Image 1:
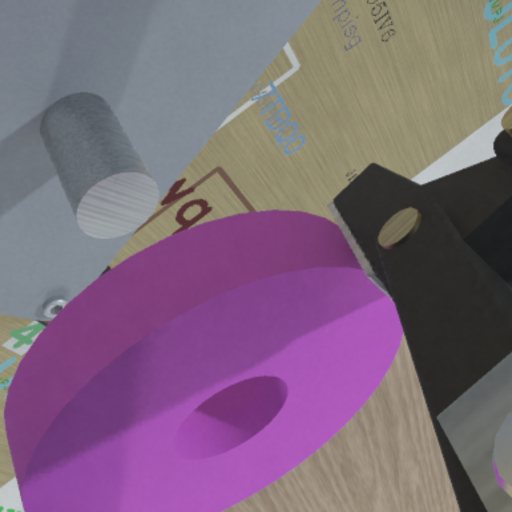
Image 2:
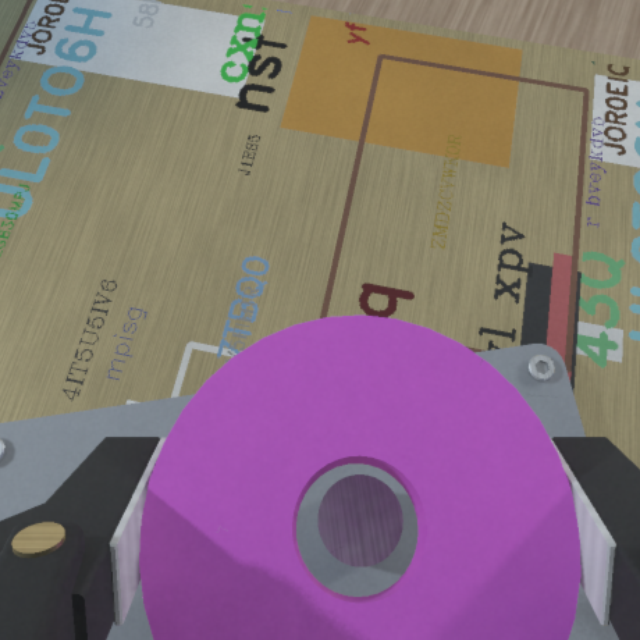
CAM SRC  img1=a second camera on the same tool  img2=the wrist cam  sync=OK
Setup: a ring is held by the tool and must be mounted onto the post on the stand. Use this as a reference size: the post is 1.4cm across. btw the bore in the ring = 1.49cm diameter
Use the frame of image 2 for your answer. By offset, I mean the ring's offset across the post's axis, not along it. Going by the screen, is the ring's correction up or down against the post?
The correction is up on the screen.

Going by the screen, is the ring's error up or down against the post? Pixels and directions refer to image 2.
The error is down on the screen.

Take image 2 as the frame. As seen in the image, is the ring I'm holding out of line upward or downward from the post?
downward

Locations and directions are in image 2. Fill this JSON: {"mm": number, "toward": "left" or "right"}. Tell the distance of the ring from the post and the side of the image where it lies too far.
{"mm": 1.5, "toward": "left"}

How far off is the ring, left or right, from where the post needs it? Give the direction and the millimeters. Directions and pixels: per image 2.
1.5 mm left
